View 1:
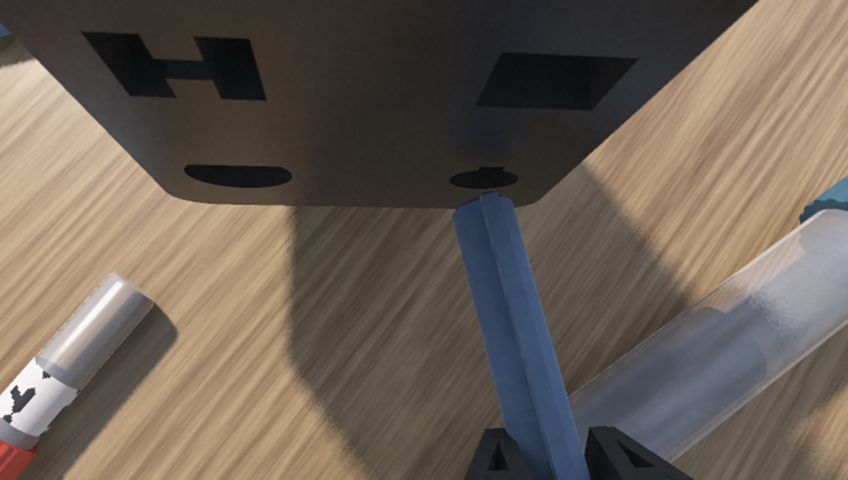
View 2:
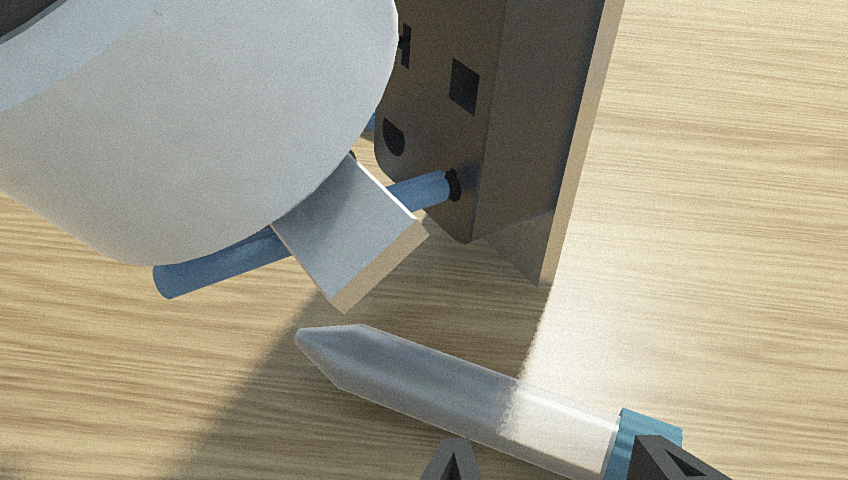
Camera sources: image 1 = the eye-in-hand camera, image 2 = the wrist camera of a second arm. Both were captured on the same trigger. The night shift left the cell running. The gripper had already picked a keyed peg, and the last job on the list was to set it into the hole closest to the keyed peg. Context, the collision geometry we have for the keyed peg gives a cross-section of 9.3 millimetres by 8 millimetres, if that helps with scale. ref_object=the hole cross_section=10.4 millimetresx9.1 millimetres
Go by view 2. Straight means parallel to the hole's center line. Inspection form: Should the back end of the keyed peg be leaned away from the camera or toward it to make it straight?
The back end should be leaned 14° away from the camera.
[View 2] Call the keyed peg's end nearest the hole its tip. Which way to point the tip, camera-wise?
Toward the camera.
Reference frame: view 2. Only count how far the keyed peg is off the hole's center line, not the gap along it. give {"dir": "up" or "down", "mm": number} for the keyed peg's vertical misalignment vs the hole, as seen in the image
{"dir": "up", "mm": 0.8}
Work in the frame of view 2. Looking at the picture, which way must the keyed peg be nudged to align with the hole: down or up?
Down
